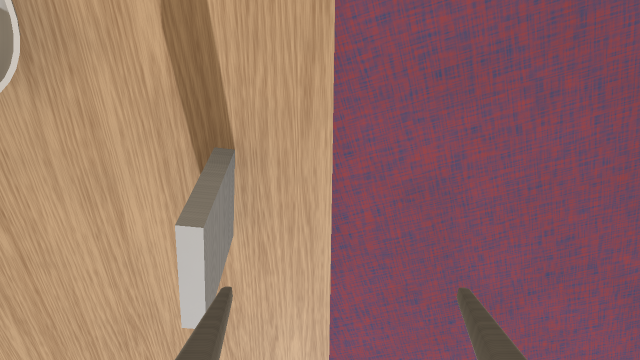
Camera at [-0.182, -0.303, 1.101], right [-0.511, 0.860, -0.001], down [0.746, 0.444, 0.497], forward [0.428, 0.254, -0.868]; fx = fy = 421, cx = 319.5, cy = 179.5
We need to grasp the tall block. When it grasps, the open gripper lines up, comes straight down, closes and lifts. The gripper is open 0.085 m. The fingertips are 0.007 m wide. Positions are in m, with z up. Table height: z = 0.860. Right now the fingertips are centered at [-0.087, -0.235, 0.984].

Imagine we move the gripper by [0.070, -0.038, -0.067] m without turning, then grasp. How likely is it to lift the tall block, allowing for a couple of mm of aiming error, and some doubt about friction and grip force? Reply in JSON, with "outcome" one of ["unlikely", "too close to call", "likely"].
{"outcome": "likely"}

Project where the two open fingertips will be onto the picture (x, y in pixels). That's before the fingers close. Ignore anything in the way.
[139, 258] and [290, 259]
